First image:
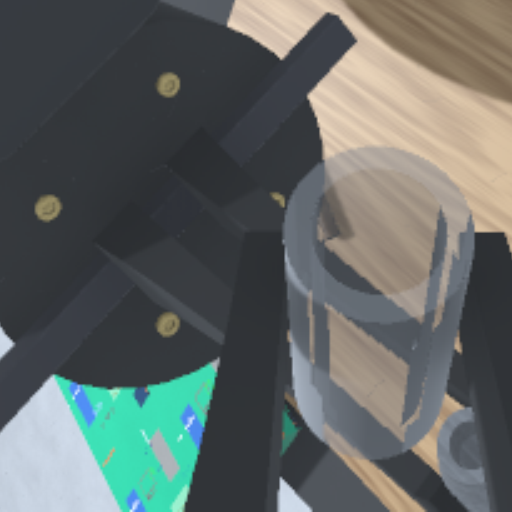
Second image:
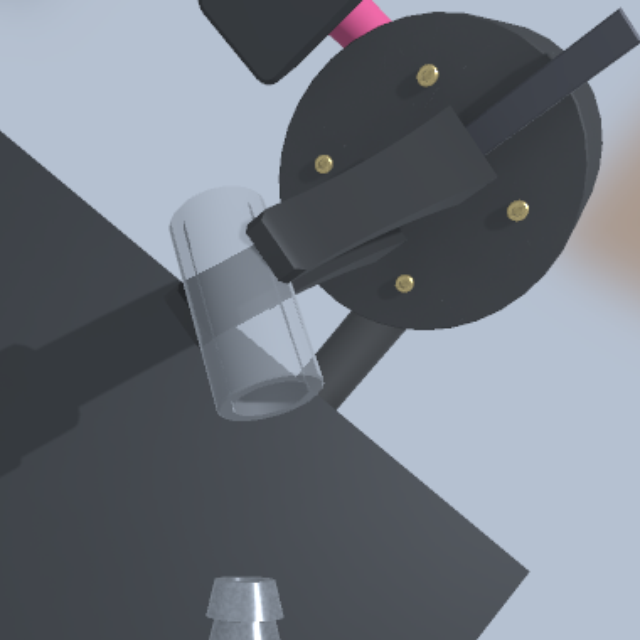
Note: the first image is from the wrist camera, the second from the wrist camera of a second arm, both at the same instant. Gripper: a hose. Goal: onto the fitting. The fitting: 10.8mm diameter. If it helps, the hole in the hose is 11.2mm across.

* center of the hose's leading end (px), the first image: [368, 379]
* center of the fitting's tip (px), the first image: [471, 444]
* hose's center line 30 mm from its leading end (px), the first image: [378, 237]
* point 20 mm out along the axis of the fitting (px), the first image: [426, 388]
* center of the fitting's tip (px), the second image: [244, 579]
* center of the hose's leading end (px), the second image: [271, 399]
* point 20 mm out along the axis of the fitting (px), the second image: [245, 437]
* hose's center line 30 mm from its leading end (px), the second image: [219, 227]
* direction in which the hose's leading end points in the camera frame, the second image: [0.24, 0.90, -0.36]
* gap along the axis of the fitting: 25.1 mm
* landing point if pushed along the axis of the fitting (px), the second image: [271, 582]
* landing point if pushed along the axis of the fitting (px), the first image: [431, 450]

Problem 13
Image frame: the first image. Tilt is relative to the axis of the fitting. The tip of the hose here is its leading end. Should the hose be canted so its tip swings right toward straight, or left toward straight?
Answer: Right

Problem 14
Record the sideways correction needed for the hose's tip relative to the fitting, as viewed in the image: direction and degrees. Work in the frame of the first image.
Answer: Right, 19°

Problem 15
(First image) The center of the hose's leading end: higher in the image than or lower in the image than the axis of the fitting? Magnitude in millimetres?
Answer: lower, 0.1 mm

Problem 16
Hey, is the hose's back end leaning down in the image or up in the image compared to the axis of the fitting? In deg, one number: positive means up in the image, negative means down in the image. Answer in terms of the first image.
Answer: 2
